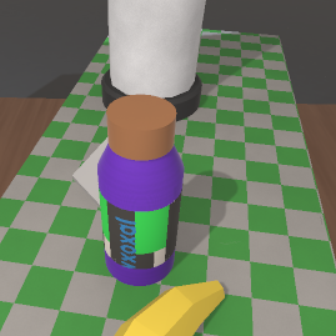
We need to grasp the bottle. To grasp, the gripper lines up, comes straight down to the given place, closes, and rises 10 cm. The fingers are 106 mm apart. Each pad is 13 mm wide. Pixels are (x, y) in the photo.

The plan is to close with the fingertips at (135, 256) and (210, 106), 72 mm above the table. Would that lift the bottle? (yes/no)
no
